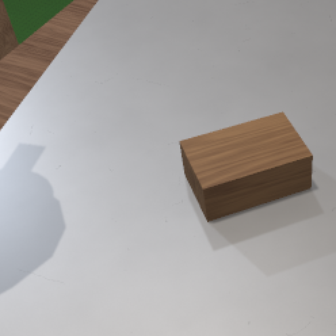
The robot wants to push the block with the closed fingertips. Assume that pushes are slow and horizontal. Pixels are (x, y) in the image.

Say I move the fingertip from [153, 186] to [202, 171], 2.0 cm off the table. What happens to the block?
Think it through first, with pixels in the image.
In the image, it goes mostly right.
The center of mass is at [246, 165]. Projected to the push's height, it's at [246, 159].
The push's line passes through the center of mass.
Pushing right, through the center of mass, slides it with almost no turn.
Answer: It slides along with almost no turn.
